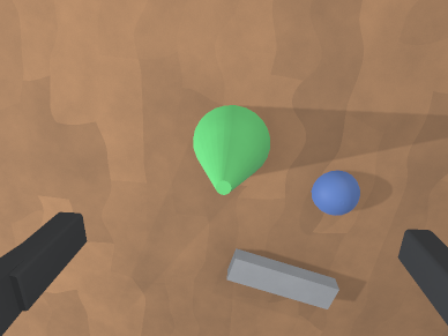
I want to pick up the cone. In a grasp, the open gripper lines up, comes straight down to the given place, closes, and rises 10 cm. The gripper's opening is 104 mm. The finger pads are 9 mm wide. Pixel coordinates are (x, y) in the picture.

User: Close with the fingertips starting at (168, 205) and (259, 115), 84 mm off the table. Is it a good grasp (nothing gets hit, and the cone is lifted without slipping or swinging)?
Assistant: No
